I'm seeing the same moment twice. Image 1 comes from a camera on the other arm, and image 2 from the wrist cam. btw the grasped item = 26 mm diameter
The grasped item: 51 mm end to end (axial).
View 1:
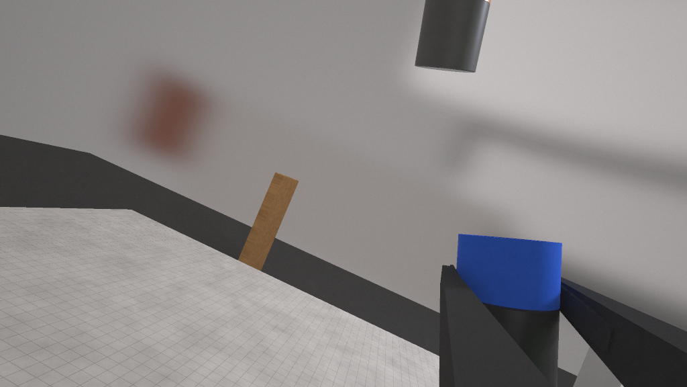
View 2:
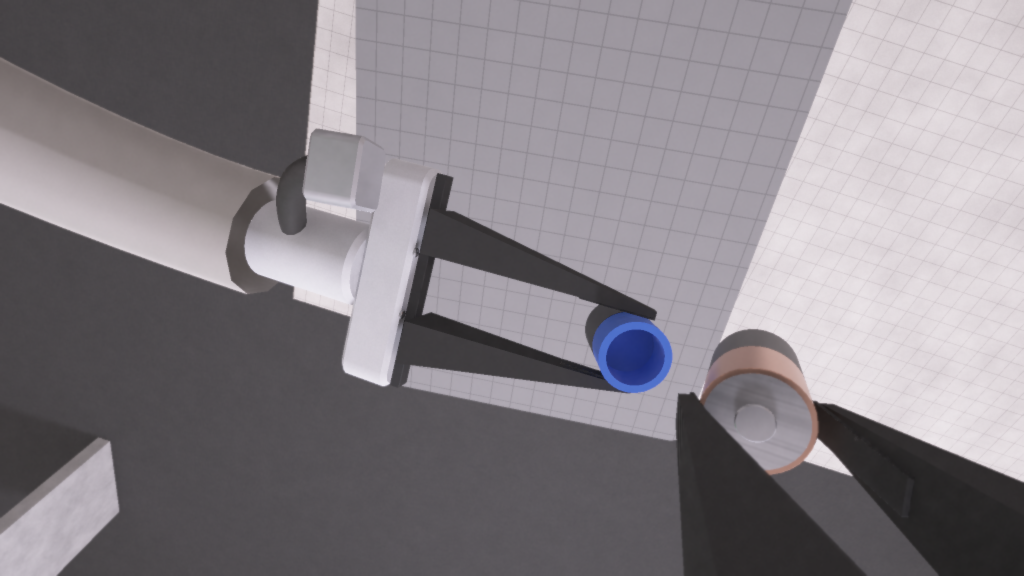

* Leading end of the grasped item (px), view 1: (444, 69)
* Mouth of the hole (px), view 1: (507, 238)
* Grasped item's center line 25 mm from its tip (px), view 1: (456, 5)
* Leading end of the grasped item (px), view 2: (754, 368)
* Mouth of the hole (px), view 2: (635, 357)
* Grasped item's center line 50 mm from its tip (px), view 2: (755, 422)
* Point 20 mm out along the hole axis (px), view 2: (645, 371)
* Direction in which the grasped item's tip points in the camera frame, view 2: [0.41, -0.11, 0.90]
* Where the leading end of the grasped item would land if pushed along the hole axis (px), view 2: (686, 319)
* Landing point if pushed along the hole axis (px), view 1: (433, 231)

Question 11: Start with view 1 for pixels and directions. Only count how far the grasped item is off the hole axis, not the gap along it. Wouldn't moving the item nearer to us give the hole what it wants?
Yes

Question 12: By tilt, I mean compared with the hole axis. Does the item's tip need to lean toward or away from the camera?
It needs to lean toward the camera.

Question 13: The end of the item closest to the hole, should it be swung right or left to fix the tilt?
It should be swung right.
